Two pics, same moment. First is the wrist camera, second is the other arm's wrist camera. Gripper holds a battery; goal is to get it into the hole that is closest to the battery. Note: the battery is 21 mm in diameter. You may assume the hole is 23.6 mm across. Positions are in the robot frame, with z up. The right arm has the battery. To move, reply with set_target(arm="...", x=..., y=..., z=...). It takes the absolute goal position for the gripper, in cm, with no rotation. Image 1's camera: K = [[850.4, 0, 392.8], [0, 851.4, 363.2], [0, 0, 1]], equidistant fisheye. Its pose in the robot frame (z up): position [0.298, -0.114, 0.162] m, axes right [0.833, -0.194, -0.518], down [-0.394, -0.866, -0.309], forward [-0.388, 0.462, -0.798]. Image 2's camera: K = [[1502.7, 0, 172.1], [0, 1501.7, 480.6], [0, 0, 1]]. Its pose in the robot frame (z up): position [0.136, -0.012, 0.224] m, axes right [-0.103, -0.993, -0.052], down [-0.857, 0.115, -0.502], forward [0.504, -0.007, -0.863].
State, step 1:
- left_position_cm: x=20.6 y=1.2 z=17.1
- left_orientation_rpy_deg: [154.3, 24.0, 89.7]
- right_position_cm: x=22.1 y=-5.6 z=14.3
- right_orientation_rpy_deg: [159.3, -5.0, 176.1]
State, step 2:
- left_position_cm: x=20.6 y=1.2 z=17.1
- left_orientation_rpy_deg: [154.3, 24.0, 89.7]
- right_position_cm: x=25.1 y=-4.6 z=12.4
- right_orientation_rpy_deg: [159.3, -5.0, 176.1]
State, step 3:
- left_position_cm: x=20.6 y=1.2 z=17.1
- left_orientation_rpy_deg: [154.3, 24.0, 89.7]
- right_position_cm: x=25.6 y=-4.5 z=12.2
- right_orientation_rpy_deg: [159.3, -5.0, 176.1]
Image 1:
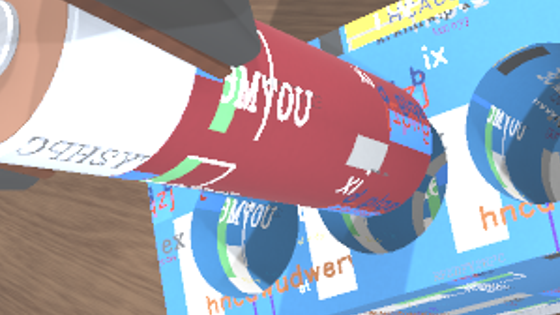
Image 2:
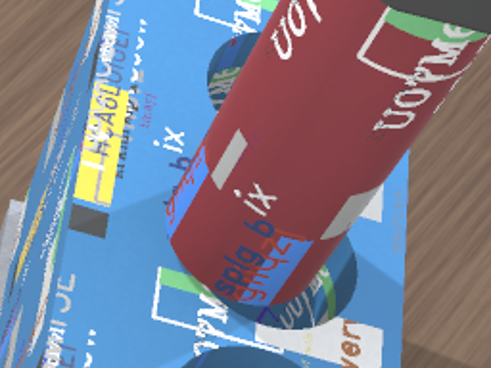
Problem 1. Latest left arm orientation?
[154.3, 24.0, 89.7]

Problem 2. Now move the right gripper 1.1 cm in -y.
set_target(arm="right", x=25.6, y=-5.6, z=12.2)

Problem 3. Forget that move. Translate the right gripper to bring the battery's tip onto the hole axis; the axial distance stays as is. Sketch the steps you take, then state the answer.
Now at x=25.6 y=-4.5 z=12.2
Move by x=-0.1 y=-0.4 z=-0.2
x: 25.6 - 0.1 = 25.5
y: -4.5 - 0.4 = -4.9
z: 12.2 - 0.2 = 12.0
Answer: set_target(arm="right", x=25.5, y=-4.9, z=12.0)

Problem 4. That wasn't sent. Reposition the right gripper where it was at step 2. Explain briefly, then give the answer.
Now at x=25.6 y=-4.5 z=12.2
Move by x=-0.5 y=-0.1 z=0.2
x: 25.6 - 0.5 = 25.1
y: -4.5 - 0.1 = -4.6
z: 12.2 + 0.2 = 12.4
Answer: set_target(arm="right", x=25.1, y=-4.6, z=12.4)
